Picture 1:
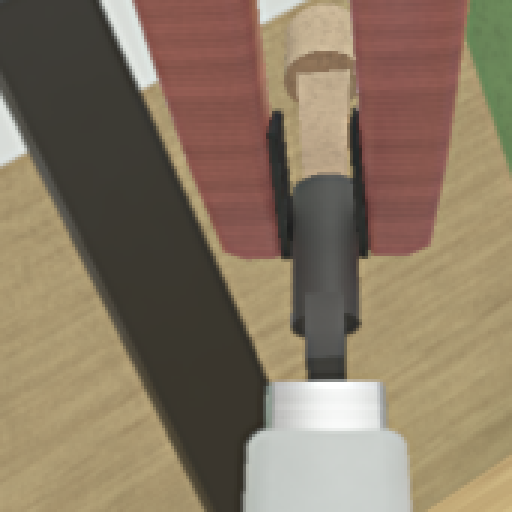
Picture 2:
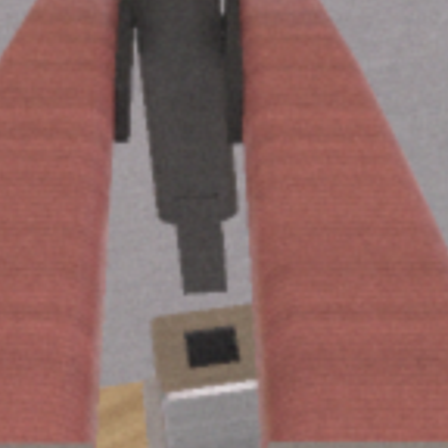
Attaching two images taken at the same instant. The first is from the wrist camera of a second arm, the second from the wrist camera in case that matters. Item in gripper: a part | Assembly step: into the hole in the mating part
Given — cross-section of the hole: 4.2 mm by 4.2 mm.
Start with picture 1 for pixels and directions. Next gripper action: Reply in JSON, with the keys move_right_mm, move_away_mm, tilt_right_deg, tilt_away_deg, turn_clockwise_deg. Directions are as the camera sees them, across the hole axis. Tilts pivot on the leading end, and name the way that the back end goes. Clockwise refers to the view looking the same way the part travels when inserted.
{"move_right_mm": 0.0, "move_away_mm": -0.1, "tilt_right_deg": 0, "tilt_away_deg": 0, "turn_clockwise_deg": -5}
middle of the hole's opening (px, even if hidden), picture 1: (326, 425)
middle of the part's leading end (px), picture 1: (326, 373)
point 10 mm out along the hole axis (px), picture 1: (326, 357)
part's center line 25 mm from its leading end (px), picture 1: (325, 225)
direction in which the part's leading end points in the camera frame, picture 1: [0.00, 0.67, -0.75]
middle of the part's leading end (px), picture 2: (205, 279)
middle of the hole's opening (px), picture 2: (211, 346)
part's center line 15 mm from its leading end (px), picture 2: (190, 138)
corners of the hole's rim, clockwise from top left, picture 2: (185, 333), (232, 326), (238, 360), (190, 367)
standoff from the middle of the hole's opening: 7.7 mm
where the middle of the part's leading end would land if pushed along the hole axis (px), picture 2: (212, 345)
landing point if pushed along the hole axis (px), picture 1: (326, 426)
